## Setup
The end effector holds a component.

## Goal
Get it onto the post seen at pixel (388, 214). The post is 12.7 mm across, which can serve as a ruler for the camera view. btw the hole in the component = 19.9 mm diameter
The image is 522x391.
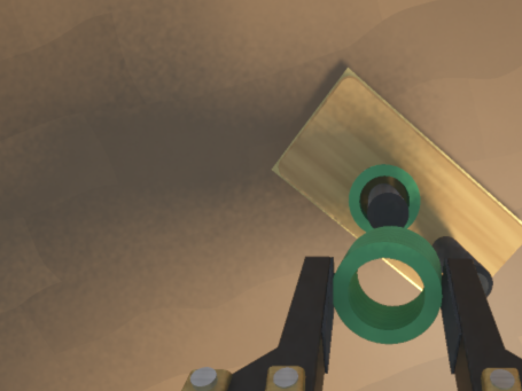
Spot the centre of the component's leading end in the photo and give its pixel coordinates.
(391, 274)
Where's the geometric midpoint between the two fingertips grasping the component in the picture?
(388, 277)
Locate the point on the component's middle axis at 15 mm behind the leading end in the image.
(386, 294)
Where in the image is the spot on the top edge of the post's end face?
(388, 199)
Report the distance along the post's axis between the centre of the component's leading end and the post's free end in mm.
Can't tell exactly when looking along the axis: roughly 2 to 17 mm. A look from the side would settle it.
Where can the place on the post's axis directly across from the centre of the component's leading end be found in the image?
(389, 218)
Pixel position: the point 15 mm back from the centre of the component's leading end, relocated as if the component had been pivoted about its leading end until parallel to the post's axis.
(394, 287)
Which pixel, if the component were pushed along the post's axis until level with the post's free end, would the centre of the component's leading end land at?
(390, 266)
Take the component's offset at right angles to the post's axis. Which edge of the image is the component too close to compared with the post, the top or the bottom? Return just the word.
bottom
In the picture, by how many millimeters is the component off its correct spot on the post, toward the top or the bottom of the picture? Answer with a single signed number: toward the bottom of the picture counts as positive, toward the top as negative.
+15.9 mm
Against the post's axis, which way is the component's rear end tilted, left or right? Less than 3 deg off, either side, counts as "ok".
Left
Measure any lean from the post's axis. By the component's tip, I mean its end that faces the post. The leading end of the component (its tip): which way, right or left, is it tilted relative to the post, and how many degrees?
Right, 7°
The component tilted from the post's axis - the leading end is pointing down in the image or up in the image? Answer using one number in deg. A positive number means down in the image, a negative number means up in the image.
-7
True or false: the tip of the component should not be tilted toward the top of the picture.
True
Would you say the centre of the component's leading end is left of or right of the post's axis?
Right
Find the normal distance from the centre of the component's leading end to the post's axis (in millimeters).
15.9 mm
